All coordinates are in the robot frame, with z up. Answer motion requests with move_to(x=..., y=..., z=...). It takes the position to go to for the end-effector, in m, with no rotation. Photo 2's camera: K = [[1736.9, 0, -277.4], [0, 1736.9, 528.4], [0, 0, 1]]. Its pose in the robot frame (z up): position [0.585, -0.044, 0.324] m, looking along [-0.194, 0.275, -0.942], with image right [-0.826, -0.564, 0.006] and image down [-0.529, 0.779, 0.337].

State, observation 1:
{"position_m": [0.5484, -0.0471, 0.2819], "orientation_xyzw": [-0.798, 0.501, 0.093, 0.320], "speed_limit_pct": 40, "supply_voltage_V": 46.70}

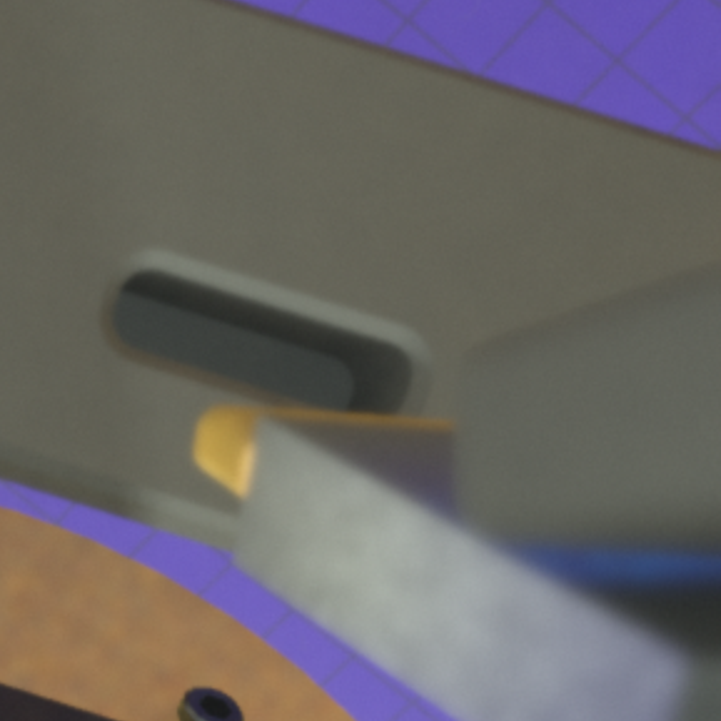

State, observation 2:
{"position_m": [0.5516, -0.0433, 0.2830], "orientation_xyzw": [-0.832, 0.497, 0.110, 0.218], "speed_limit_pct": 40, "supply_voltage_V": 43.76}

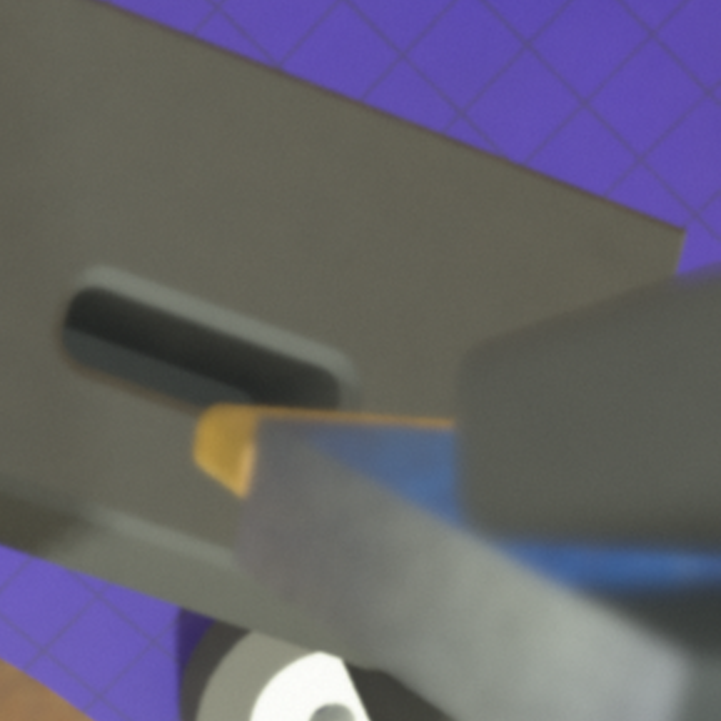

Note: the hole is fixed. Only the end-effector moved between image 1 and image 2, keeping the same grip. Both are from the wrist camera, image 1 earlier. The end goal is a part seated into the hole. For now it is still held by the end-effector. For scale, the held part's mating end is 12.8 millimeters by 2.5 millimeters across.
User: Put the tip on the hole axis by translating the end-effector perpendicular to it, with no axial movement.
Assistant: move_to(x=0.5541, y=-0.0473, z=0.2809)
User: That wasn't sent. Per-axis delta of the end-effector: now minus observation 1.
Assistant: [0.0032, 0.0038, 0.0011]
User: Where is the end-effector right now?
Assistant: [0.5516, -0.0433, 0.2830]
